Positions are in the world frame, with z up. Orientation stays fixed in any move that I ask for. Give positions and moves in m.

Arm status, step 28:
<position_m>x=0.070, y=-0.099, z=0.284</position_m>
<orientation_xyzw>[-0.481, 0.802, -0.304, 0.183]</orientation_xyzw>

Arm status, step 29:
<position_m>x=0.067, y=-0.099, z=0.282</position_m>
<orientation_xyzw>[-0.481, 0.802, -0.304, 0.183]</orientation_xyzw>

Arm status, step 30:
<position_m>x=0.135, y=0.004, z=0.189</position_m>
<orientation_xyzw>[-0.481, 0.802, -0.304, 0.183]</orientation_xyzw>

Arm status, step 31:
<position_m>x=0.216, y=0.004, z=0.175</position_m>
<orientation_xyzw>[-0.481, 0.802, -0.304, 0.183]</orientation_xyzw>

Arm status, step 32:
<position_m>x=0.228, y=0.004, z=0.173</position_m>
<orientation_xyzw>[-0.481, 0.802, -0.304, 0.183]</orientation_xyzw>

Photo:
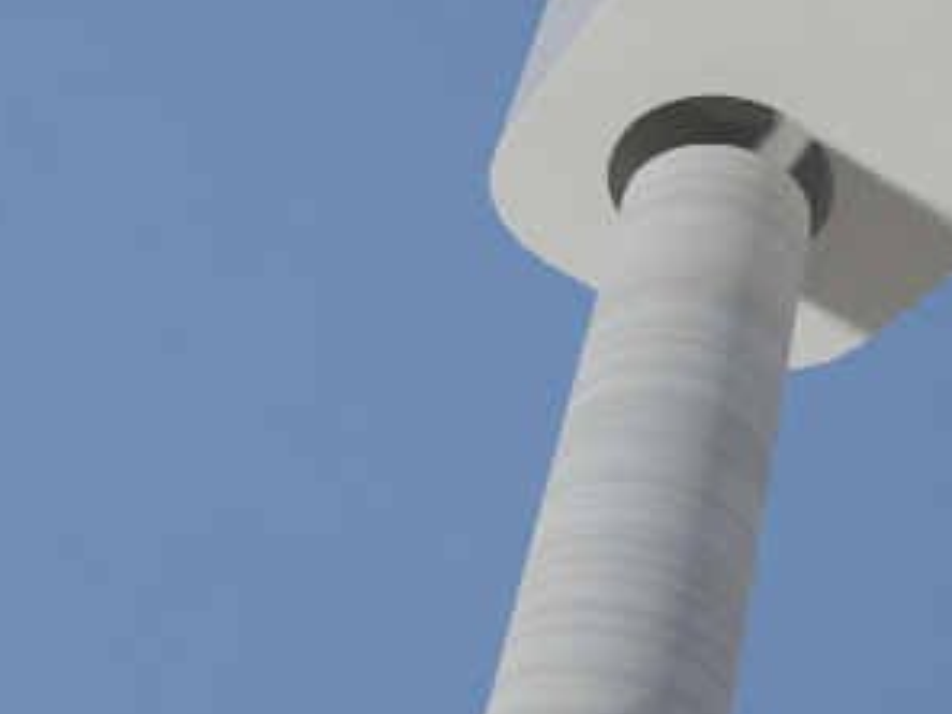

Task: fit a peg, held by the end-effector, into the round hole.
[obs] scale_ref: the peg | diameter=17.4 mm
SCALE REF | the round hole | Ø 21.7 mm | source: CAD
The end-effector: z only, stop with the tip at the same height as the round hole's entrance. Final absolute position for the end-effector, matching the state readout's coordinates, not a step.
x=0.228, y=0.004, z=0.168
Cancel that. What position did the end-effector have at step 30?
x=0.135, y=0.004, z=0.189
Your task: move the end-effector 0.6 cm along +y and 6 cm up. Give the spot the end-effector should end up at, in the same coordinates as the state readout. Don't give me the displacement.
x=0.228, y=0.010, z=0.233
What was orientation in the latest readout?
[-0.481, 0.802, -0.304, 0.183]
